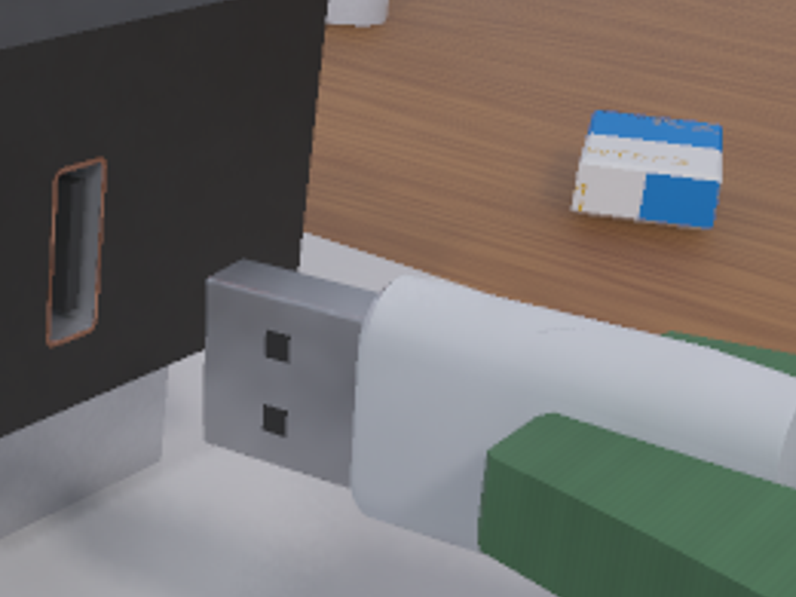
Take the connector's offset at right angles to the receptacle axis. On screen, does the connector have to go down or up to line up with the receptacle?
Up
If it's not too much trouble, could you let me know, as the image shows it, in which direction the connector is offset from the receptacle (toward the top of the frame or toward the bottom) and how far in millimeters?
Toward the bottom of the frame, 3.1 mm
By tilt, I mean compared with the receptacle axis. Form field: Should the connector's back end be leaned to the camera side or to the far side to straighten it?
The back end should be leaned 2° to the camera side.
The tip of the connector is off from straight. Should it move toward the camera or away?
away
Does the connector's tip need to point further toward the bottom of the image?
No
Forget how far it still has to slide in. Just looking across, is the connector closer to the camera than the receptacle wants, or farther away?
farther away
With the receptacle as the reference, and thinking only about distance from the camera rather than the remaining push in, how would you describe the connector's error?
Further from the camera than the target
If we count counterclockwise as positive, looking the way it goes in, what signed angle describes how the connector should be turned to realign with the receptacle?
-4°
